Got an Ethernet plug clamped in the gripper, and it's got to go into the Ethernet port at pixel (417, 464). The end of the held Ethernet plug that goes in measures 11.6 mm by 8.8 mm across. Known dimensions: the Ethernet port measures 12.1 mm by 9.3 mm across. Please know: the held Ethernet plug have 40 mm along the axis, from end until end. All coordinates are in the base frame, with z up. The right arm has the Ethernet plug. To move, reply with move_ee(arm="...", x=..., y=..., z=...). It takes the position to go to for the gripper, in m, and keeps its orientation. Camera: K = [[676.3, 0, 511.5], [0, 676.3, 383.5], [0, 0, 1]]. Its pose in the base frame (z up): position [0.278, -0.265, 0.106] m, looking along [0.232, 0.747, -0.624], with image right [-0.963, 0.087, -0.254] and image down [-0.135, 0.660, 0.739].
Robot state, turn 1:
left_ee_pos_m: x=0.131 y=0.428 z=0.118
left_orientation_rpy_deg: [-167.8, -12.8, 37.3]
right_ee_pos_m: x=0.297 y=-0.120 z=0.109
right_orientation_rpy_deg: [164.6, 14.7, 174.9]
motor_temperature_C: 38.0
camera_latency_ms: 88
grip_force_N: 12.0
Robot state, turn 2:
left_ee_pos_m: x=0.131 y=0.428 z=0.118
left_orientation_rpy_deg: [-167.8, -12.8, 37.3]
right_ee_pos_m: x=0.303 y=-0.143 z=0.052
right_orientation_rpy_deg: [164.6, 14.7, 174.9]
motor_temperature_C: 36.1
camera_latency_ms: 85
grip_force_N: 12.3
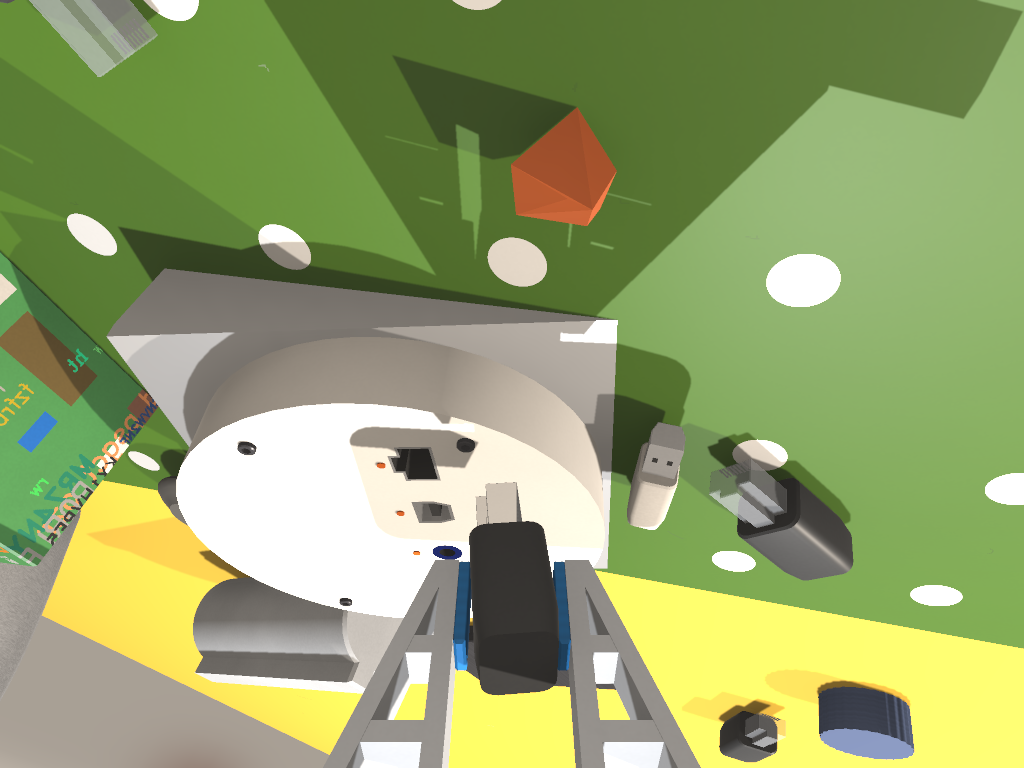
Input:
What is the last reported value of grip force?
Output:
12.3 N
